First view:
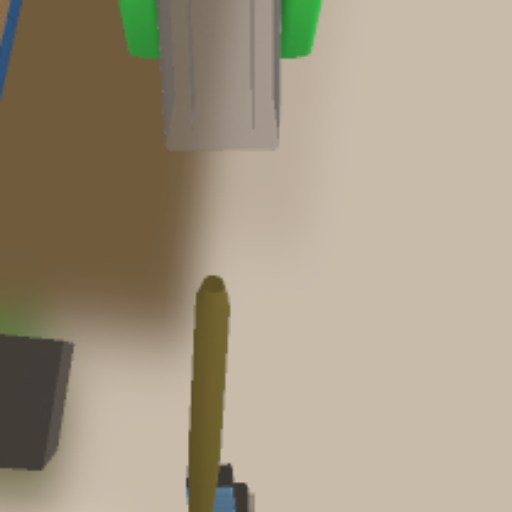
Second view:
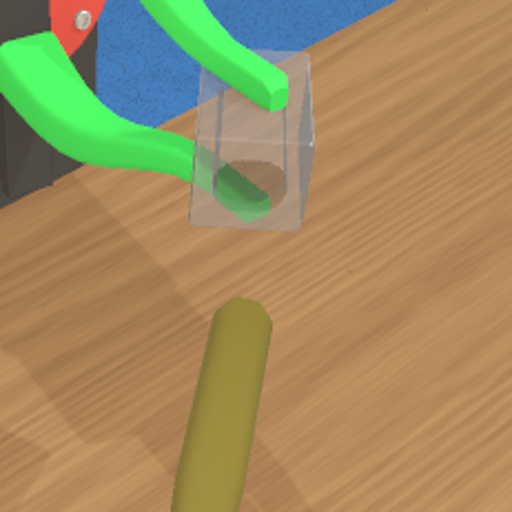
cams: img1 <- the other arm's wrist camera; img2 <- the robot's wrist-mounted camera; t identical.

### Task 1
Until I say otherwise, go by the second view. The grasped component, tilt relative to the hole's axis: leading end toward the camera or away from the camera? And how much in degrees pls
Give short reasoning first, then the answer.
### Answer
If it were straight, the grasped component would be seen about 36° from end-on
It's seen about 40° from end-on
Its rear end leans 40 - 36 = 4° away from the camera, so its leading end points toward the camera
Answer: Toward, 4°

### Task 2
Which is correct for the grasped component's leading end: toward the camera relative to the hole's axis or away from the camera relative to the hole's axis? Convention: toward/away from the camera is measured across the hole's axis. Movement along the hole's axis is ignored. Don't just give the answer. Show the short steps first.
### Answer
The second view: leading end at (245, 307), hole at (249, 186)
The first view: leading end at (213, 283), hole at (223, 122)
Let g be the gap along the axis, d the offset away from the second view's camera, and s the offset to the right in the second view
s ≈ -0.2 mm
In the second view it looks 19.3 mm out along the axis: 0.49 g + 0.87 d = 19.3
In the first view it looks 31.4 mm out along the axis: 0.9 g - 0.05 d - 0.43 s = 31.4
Solving: g = 34.9 mm, d = 2.5 mm
Answer: Away

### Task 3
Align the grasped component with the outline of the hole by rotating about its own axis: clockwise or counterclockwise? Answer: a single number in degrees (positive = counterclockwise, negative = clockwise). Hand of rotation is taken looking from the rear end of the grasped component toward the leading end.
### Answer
5

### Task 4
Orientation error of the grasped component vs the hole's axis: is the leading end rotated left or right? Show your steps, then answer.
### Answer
Leading end at (245, 307)
30 mm back along its center line: (219, 436)
If it were straight, that would be at (242, 428)
The difference has a component of 23.6 px left
At about 6.75 px/mm, that's 23.6 / 6.75 = 3.5 mm
Its rear end leans asin(3.5 / 30) = 7° that way, so its leading end points right
Answer: Right

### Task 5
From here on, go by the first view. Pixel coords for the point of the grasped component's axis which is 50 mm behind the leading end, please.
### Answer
(202, 488)

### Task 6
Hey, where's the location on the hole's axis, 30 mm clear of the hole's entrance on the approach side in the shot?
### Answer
(226, 263)

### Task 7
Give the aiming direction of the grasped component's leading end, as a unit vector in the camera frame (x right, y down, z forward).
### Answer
[0.05, -0.96, -0.29]

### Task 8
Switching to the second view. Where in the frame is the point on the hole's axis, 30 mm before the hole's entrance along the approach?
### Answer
(247, 278)

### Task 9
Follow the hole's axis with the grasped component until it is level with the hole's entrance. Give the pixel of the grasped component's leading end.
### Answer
(248, 198)

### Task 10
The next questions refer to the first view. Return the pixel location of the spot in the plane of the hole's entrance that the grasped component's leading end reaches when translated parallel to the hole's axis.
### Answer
(208, 122)

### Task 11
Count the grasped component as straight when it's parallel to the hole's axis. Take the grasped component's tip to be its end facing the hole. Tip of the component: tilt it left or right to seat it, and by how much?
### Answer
Left by 4°

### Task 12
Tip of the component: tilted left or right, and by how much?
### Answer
Right by 4°
